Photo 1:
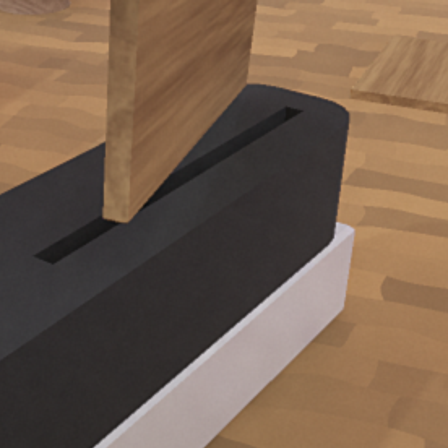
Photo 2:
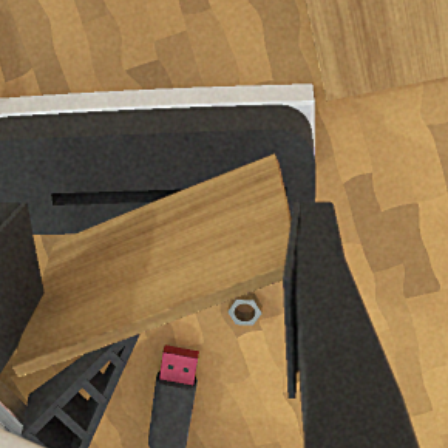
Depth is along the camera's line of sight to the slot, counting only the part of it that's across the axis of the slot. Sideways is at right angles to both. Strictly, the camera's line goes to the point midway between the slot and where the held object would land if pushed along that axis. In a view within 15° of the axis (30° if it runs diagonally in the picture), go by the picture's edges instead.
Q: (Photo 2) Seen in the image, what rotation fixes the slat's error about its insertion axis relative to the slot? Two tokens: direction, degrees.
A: clockwise 19
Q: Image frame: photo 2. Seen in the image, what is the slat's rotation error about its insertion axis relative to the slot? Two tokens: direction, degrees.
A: anticlockwise 19
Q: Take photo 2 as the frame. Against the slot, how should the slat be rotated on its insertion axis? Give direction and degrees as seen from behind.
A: Clockwise 19°
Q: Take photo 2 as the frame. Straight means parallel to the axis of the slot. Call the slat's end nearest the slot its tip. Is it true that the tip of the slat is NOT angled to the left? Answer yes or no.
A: no
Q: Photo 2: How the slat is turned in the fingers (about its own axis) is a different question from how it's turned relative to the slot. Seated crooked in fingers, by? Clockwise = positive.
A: -19°
